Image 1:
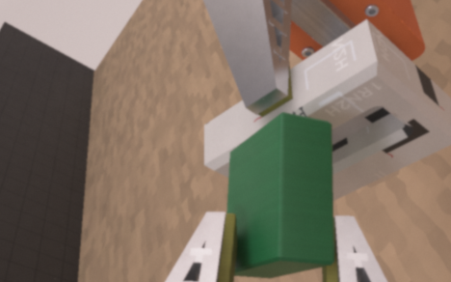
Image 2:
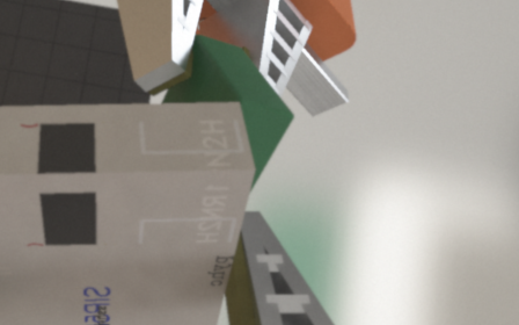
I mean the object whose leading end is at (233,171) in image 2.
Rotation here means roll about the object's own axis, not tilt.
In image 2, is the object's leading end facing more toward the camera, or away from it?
Toward
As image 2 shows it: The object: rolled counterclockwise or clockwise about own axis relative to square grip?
Counterclockwise
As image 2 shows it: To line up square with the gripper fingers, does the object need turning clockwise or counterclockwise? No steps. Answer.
Clockwise
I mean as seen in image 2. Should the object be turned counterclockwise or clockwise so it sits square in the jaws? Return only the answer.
Clockwise
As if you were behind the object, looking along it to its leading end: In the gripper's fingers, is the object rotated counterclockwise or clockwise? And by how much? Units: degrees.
Clockwise, 26°
